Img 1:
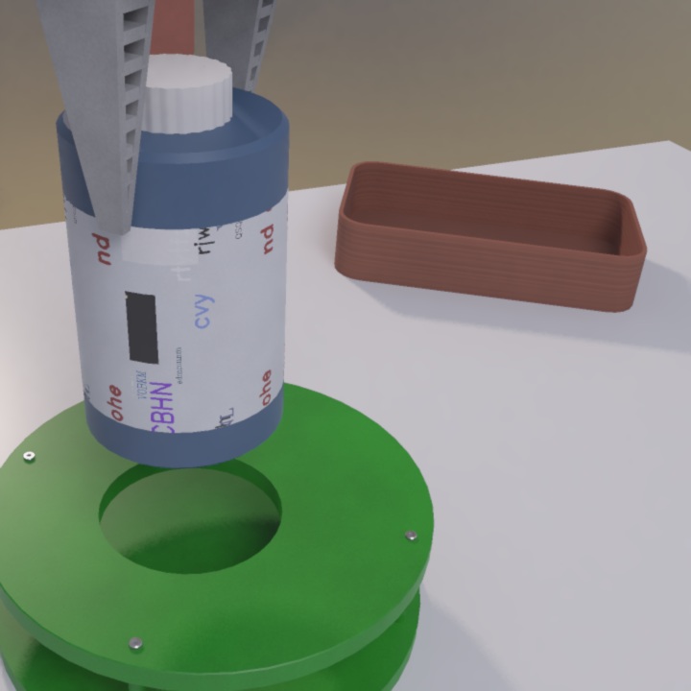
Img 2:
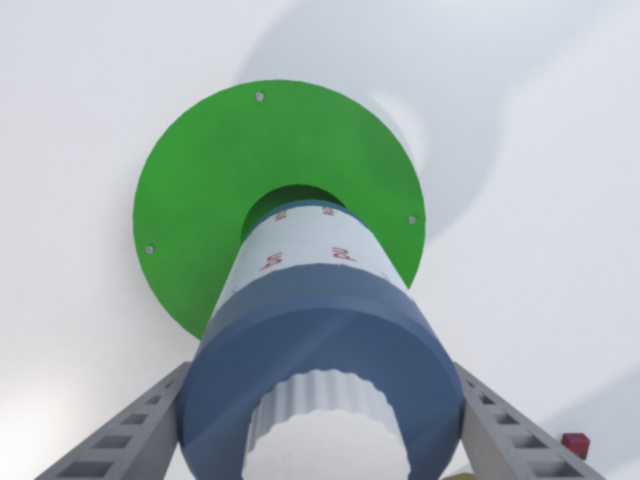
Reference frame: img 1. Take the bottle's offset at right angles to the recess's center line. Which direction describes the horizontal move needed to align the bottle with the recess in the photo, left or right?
Right

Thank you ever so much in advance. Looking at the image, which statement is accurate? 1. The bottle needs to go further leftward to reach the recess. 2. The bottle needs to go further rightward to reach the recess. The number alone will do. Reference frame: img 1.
2

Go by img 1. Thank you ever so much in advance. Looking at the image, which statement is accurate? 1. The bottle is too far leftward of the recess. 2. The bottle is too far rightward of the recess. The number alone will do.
1

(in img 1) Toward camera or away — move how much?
5 mm away from the camera.

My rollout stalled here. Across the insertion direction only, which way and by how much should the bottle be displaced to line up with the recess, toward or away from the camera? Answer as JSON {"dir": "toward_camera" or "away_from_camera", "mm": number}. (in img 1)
{"dir": "away_from_camera", "mm": 5}

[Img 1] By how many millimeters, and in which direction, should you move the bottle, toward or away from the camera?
5 mm away from the camera

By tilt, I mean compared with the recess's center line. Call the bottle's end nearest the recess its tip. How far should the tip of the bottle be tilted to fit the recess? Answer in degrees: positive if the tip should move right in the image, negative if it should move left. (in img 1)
-2°

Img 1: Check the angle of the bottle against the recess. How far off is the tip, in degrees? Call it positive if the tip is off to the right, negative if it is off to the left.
+2°
